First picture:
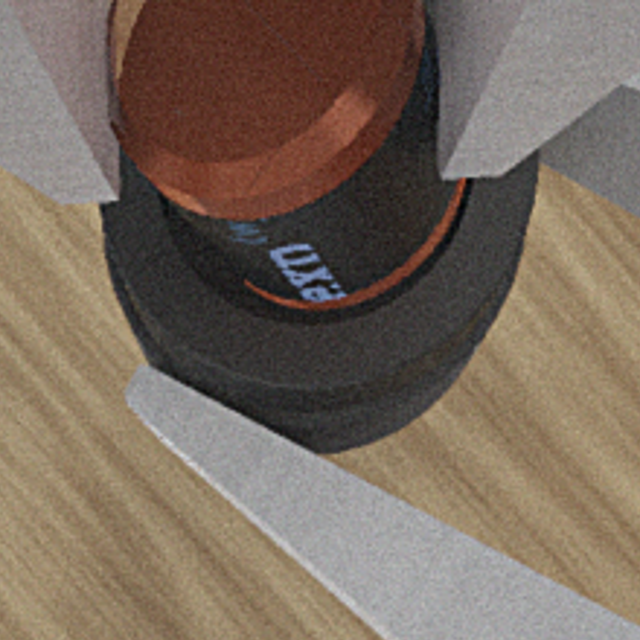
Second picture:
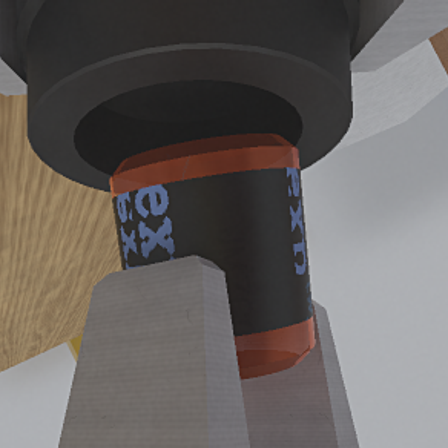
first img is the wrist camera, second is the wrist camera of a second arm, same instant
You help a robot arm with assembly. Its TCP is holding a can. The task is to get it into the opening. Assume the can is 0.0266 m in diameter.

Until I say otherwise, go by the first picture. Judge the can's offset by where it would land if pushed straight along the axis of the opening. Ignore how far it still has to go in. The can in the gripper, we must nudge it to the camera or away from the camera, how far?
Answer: Away from the camera, 3.5 mm.
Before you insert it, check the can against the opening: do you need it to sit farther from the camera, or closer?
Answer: Farther
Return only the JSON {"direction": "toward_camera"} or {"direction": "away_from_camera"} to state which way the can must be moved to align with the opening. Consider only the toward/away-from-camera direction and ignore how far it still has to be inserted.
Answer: {"direction": "away_from_camera"}
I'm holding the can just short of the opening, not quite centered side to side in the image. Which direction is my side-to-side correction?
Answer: Leftward.
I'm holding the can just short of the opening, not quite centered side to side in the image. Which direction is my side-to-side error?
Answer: Rightward.
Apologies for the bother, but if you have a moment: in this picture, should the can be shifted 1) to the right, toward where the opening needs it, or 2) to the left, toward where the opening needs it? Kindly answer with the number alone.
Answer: 2
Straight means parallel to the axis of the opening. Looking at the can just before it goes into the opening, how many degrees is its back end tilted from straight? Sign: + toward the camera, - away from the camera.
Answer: -2°
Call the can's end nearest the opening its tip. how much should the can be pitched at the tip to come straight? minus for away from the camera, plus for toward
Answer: -2°
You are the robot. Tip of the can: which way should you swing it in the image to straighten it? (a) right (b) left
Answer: b
